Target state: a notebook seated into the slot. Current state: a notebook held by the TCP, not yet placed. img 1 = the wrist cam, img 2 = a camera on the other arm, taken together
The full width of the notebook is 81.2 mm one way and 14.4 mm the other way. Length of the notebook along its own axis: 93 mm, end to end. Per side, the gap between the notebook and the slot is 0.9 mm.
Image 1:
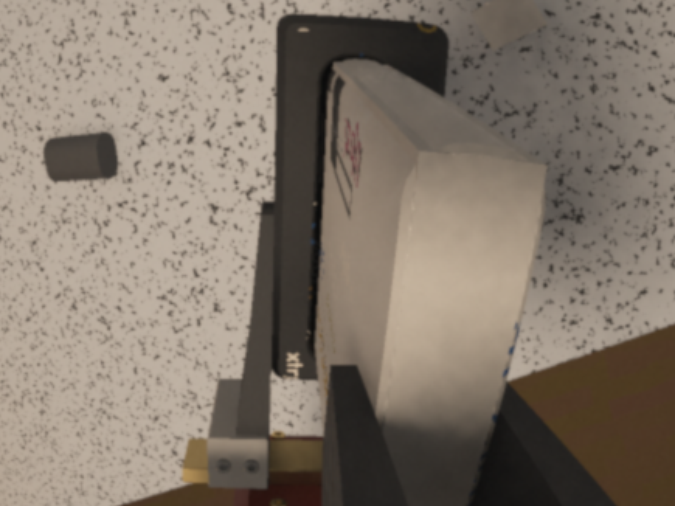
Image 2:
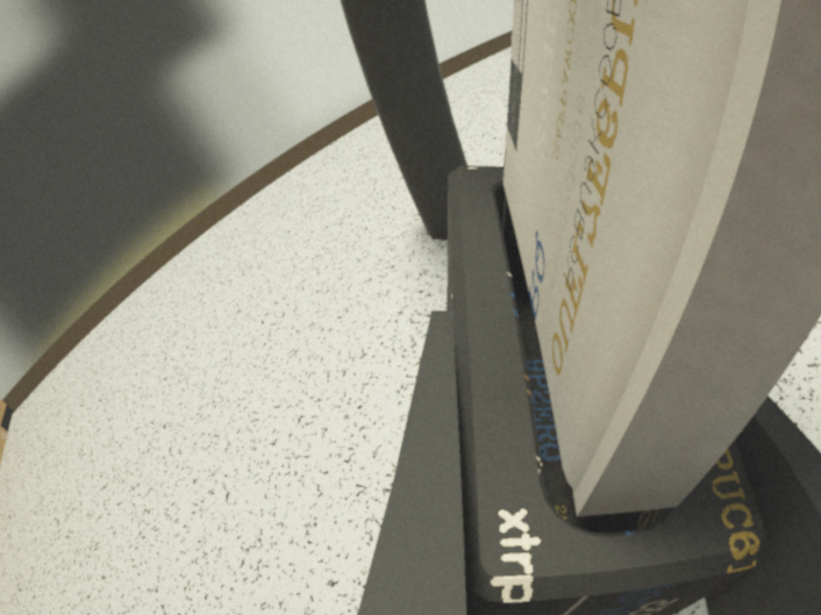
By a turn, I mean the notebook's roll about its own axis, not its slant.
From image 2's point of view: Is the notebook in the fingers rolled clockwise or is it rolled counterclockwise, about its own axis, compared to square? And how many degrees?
0.1° clockwise
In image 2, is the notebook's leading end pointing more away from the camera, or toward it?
away
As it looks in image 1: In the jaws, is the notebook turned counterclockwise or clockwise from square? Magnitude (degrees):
0.1° clockwise
